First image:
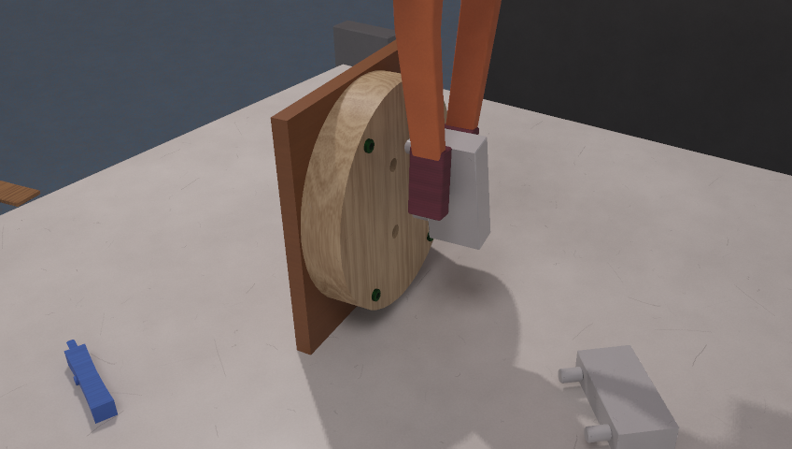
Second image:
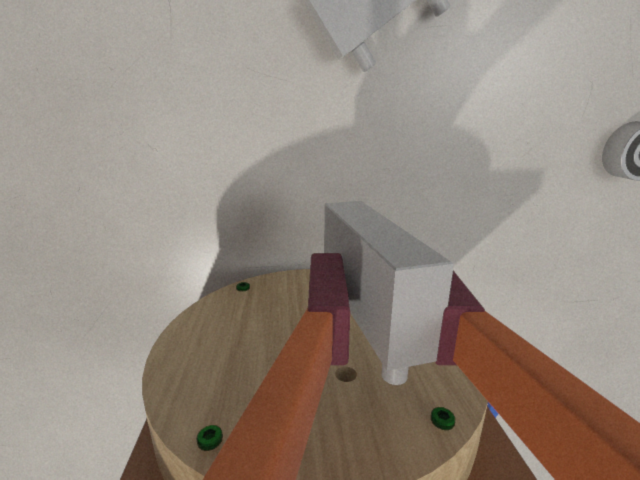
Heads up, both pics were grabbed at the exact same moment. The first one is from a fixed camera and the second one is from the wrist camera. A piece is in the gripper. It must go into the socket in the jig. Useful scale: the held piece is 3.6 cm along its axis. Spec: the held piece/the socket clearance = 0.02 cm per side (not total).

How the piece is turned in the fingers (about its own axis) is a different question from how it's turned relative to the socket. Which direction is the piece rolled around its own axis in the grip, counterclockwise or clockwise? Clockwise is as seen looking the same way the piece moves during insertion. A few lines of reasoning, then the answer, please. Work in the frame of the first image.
Across its leading end, its midline runs from (406, 140) to (415, 215)
Square in the fingers, that would run from (412, 134) to (409, 221)
So it's rolled about 15° counterclockwise
Answer: counterclockwise
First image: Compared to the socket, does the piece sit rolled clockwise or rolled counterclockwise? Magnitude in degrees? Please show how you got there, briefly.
Across its leading end, its midline runs from (406, 140) to (415, 215)
Matched to the socket, that would run from (410, 136) to (411, 219)
So it's rolled about 9° counterclockwise
Answer: counterclockwise, 9°
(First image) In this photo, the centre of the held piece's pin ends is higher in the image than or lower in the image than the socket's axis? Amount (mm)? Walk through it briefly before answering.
Leading end at (411, 179), socket at (394, 199)
Gap along the axis ≈ 12.8 mm
Pushed straight in, it lands at (386, 173)
Its miss has a component of 22.9 px up in the image
Scale that way ≈ 2.1 px/mm
Offset = 22.9 / 2.1 = 10.9 mm
Answer: higher, 10.9 mm
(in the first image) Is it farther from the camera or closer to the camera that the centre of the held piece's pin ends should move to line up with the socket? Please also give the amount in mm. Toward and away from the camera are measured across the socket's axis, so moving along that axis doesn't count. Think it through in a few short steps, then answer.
The first image: leading end at (411, 179), socket at (394, 199)
The second image: leading end at (367, 336), socket at (337, 338)
Let g be the gap along the axis, d the offset away from the first image's camera, and s the offset downward in the first image
s ≈ -10.9 mm
In the first image it looks 5.4 mm out along the axis: 0.91 g + 0.42 d + 0.01 s = 5.4
In the second image it looks 9.3 mm across the axis (right is positive): -0.92 d + 0.38 s = 9.3
Solving: g = 12.8 mm, d = -14.6 mm
Answer: farther, 14.6 mm
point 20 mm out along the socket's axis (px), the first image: (431, 207)
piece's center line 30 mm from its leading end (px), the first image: (470, 192)
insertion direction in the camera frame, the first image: [-0.89, -0.22, 0.41]
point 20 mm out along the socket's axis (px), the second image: (338, 290)
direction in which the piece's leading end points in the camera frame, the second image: [0.00, 0.93, 0.36]
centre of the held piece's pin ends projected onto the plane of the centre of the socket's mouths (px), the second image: (365, 369)
